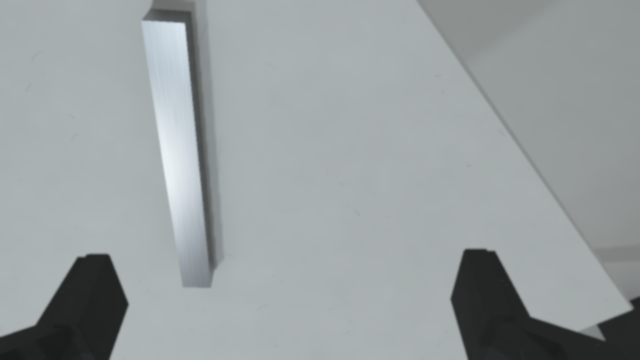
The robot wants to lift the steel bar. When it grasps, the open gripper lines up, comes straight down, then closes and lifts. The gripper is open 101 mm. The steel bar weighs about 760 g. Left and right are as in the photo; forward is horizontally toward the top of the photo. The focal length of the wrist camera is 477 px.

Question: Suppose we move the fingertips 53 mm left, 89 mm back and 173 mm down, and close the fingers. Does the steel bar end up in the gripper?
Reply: Yes

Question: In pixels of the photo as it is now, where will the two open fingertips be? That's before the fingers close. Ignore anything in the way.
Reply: (152, 169) and (297, 168)

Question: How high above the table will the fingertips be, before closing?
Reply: 7 mm

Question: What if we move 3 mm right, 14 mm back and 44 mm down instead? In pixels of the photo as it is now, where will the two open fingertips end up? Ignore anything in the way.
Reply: (172, 215) and (430, 211)

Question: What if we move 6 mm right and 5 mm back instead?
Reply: (143, 290) and (471, 285)

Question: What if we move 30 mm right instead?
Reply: (221, 278) and (554, 273)

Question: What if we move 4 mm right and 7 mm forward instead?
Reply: (127, 265) and (471, 260)

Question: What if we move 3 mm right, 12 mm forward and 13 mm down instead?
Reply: (133, 221) and (461, 217)

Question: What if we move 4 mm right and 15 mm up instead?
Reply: (119, 322) and (484, 316)
